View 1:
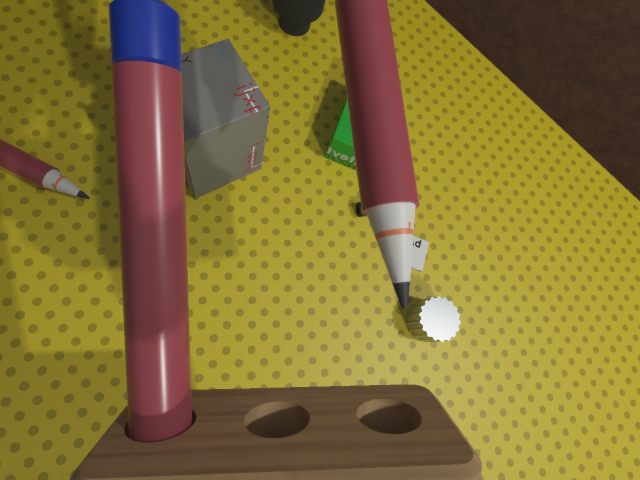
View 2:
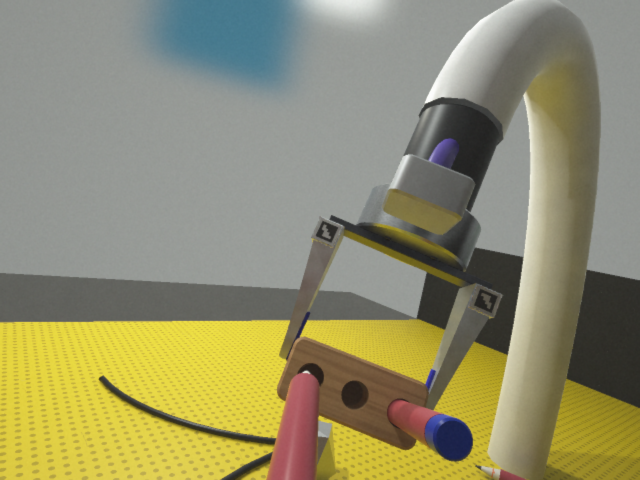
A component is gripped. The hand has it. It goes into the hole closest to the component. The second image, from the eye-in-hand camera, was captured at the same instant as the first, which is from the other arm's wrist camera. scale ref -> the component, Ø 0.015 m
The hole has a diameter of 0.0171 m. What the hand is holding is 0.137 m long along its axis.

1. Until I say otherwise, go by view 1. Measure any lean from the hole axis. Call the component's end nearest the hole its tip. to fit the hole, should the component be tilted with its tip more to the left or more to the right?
left
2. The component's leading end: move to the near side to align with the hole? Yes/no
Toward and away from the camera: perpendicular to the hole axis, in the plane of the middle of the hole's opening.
no
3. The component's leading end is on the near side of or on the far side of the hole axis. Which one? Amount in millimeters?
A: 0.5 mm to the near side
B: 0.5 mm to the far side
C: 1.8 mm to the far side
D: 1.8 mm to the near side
D
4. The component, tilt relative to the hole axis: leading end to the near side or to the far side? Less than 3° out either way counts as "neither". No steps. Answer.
near side
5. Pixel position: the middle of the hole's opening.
(388, 415)
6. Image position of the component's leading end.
(404, 308)
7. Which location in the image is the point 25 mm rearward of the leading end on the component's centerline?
(390, 212)
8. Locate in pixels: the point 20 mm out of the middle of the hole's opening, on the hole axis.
(390, 342)
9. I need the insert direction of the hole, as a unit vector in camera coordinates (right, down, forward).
[-0.01, 0.99, 0.11]
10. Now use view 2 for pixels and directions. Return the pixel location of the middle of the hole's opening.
(310, 377)
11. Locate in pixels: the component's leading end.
(306, 371)
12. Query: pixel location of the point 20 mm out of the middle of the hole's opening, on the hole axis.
(309, 377)
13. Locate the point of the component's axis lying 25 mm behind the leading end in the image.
(304, 387)
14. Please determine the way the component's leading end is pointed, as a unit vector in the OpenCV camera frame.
[0.01, 0.01, 1.00]
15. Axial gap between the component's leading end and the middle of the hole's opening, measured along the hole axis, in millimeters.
29.8 mm
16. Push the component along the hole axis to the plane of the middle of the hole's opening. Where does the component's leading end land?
(308, 371)
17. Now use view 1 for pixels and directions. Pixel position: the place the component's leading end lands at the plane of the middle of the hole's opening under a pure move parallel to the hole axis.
(401, 420)
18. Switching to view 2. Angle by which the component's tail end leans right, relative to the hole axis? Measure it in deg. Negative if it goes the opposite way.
-1
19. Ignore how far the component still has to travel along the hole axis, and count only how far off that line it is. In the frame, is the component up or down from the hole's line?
It's up from the line in the frame.
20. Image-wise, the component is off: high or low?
High
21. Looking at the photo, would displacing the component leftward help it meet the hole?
No
